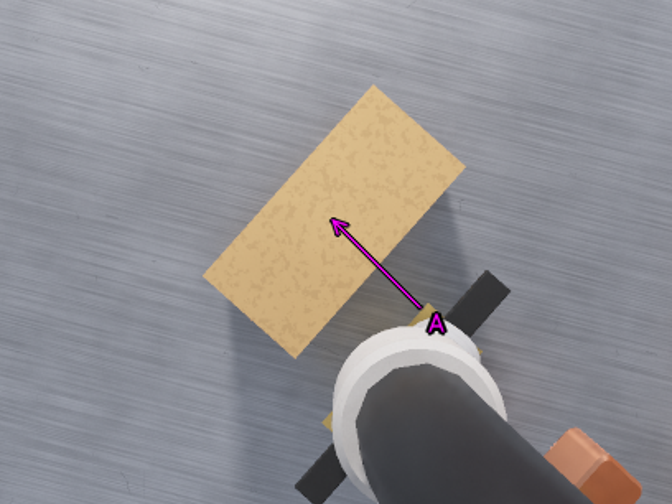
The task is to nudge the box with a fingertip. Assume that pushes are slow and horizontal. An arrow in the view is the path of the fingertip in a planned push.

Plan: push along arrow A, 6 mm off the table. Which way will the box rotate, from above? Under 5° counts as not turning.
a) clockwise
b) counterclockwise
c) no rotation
c
